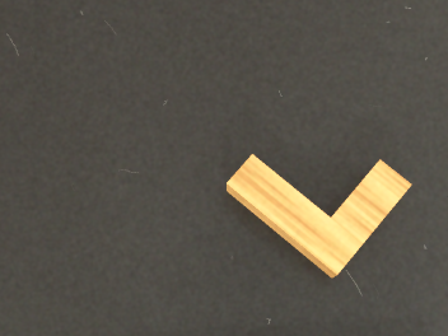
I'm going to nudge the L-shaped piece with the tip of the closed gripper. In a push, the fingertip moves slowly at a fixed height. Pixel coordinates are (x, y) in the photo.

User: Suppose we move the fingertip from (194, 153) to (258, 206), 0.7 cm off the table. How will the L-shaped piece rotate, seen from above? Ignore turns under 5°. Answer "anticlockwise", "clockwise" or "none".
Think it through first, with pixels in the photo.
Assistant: In the photo, it goes mostly right.
The center of mass is at (319, 212).
The push's line passes below the center of mass.
Pushing right, below the center of mass, turns it counterclockwise.
Answer: anticlockwise
